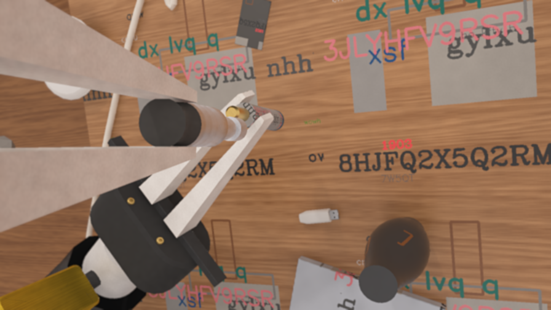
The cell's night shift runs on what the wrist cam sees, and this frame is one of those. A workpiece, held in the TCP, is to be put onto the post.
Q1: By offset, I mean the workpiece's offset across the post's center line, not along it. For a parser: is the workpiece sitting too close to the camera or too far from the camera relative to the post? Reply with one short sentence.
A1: It is too close to the camera.
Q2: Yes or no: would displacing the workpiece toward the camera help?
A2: No
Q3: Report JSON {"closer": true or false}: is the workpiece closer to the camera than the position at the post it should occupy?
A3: {"closer": true}
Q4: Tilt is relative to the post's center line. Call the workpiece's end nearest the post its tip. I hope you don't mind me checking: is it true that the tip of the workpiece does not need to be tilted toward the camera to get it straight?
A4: No
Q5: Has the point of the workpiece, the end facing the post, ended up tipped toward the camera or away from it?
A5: Away from it
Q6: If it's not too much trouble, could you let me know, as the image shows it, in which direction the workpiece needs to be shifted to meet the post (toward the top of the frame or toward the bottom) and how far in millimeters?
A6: Toward the top of the frame, 8.2 mm
